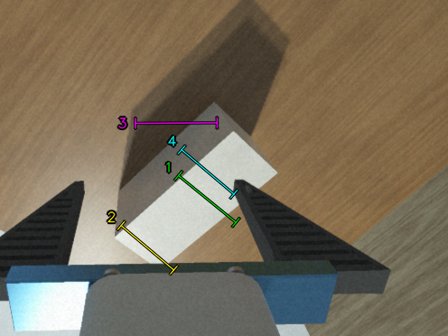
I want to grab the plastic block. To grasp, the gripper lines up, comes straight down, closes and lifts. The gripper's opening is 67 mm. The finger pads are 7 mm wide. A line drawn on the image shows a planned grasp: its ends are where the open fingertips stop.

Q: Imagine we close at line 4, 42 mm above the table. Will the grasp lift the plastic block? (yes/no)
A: yes
